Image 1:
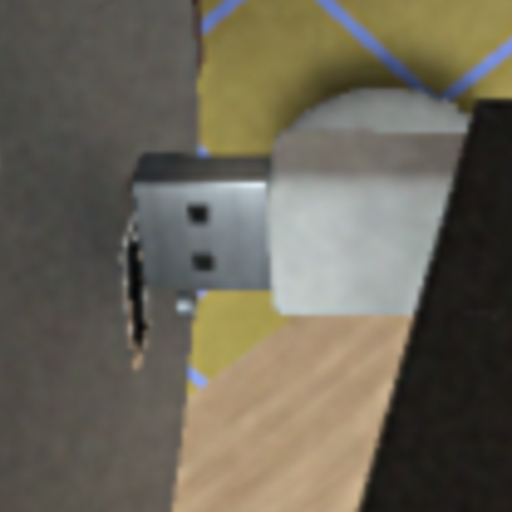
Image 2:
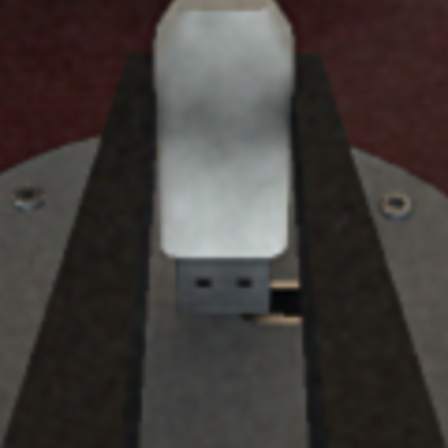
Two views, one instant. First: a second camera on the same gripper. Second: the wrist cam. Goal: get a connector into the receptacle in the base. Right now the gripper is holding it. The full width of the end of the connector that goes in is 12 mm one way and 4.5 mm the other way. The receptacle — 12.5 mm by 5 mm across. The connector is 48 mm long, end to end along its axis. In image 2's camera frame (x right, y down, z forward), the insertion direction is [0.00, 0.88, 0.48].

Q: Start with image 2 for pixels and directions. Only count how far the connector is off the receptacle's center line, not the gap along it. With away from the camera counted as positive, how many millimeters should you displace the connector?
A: 2.0 mm
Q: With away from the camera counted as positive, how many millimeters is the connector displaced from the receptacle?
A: -2.0 mm
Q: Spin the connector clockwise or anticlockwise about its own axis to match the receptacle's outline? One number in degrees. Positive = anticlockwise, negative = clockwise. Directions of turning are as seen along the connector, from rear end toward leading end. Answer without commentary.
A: -2
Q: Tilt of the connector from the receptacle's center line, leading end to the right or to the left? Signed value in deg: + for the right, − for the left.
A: 0
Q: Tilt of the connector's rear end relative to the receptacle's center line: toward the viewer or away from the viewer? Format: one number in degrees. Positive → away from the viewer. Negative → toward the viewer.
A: 0
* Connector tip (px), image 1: (141, 221)
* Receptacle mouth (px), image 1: (135, 292)
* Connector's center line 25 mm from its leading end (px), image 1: (420, 224)
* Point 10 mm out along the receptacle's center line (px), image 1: (242, 293)
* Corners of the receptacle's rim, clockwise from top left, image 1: (134, 221), (146, 328), (136, 363), (123, 254)
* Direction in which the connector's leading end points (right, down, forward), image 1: [-1.00, -0.01, -0.01]
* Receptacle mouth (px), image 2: (295, 302)
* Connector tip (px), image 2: (223, 301)
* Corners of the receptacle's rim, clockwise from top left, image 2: (248, 286), (341, 289), (343, 318), (247, 315)
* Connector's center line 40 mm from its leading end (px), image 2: (224, 51)
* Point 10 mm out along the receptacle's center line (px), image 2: (297, 246)
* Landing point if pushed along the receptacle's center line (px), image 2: (223, 311)
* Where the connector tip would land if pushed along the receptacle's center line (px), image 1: (121, 221)
